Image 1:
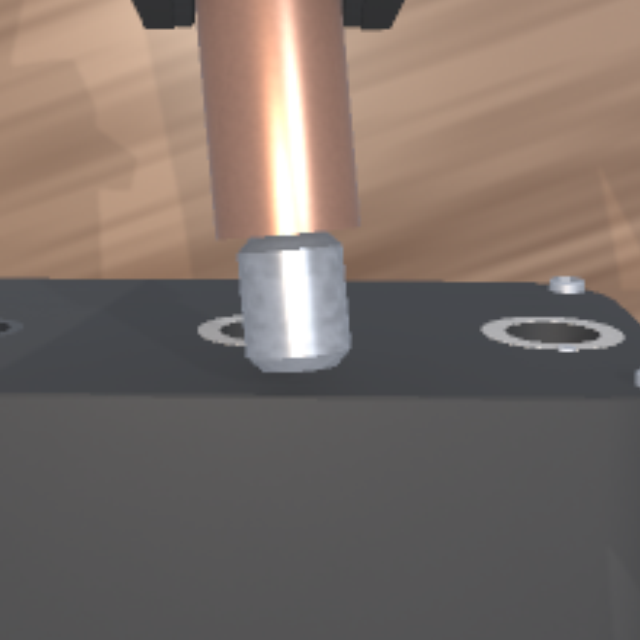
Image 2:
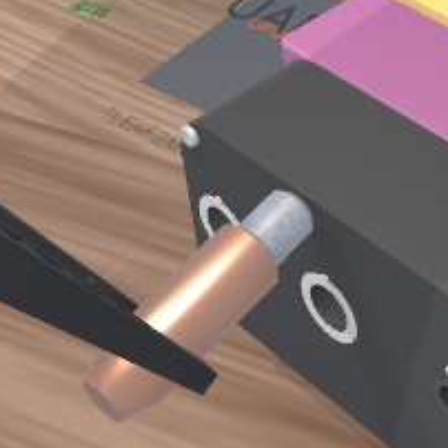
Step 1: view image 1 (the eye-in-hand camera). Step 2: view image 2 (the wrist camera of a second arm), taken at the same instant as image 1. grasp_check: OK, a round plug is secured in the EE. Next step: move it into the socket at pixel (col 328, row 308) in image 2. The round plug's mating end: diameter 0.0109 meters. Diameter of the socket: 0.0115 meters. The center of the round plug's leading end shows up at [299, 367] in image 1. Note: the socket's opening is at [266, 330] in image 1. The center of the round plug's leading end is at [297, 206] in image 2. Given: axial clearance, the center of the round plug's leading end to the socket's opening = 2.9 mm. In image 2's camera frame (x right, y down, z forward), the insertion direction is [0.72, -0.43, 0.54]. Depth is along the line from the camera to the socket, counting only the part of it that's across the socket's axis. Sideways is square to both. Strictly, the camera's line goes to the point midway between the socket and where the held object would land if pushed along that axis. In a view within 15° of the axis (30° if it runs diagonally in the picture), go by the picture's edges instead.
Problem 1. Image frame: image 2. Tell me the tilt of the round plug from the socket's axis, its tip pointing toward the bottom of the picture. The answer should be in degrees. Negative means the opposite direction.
-10
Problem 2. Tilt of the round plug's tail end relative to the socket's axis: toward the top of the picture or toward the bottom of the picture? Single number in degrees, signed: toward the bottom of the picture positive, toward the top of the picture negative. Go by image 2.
10
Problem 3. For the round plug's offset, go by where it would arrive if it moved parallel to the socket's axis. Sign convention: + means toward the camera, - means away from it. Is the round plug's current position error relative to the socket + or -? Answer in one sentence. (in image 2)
The error is +.
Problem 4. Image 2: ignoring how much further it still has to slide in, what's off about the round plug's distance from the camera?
it's too close
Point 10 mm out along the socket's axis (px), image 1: [267, 250]
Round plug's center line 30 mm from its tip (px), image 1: [274, 78]
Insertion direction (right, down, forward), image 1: [0.00, 0.98, 0.20]
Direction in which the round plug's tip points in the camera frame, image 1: [0.09, 1.00, 0.04]
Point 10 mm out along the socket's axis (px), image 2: [293, 334]
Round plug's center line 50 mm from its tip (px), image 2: [114, 389]
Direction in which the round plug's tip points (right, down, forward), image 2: [0.64, -0.58, 0.51]
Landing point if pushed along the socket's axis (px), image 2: [307, 199]
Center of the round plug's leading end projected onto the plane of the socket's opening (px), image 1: [299, 394]
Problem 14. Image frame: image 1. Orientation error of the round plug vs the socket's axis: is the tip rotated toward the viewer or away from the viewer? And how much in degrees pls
Toward, 9°
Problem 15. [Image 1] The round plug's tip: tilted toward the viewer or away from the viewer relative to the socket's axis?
Toward
